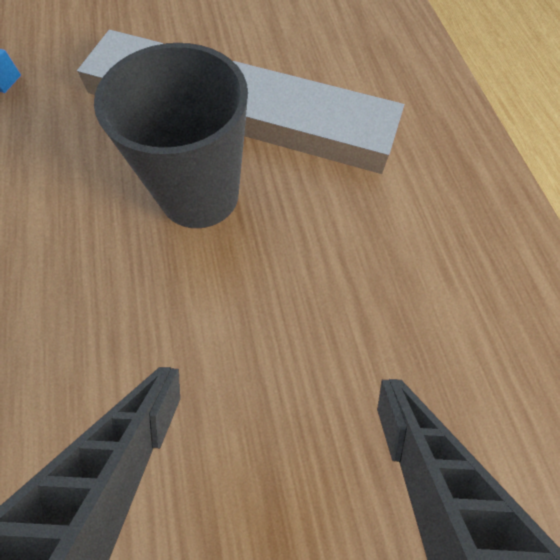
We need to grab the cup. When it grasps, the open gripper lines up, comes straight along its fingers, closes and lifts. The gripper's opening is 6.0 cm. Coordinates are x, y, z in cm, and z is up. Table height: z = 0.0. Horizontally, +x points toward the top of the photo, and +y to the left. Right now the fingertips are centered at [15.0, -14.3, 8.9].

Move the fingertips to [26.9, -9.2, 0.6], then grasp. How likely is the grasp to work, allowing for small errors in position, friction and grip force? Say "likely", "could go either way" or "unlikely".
could go either way
